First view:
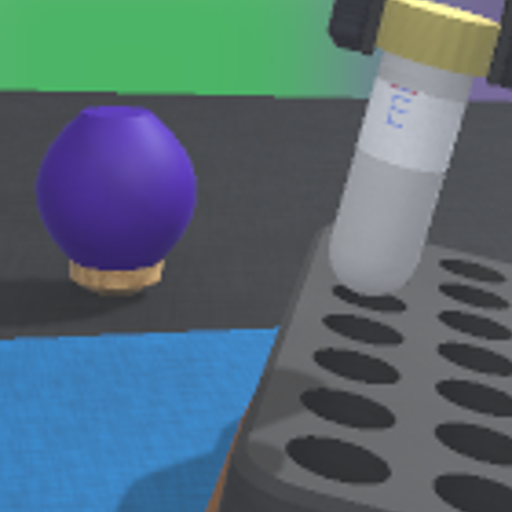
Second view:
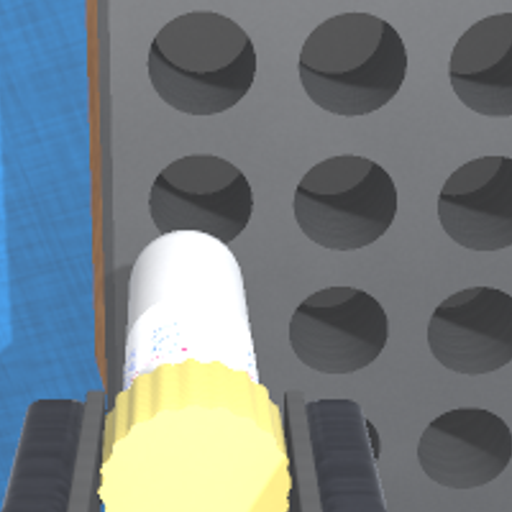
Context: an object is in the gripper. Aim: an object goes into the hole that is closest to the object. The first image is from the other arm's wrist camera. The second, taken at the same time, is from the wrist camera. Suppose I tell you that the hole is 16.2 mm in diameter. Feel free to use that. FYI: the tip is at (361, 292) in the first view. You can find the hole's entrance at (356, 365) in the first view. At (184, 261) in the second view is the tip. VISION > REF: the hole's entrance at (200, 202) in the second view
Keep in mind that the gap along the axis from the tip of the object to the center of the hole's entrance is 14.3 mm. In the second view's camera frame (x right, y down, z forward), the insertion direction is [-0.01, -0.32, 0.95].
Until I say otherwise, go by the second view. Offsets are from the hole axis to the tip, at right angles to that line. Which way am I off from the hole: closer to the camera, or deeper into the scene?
Deeper into the scene.
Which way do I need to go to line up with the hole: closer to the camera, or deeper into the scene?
Closer to the camera.
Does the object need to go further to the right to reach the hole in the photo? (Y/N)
Y
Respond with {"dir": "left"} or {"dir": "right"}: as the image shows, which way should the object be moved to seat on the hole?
{"dir": "right"}
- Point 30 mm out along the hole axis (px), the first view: (398, 205)
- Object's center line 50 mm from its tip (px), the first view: (444, 11)
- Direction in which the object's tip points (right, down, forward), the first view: [-0.25, 0.93, 0.26]
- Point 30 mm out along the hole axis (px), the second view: (201, 296)
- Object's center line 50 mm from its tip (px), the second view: (195, 487)
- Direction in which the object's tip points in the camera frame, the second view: [-0.04, -0.32, 0.95]
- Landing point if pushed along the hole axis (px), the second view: (185, 219)
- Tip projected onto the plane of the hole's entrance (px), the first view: (342, 367)
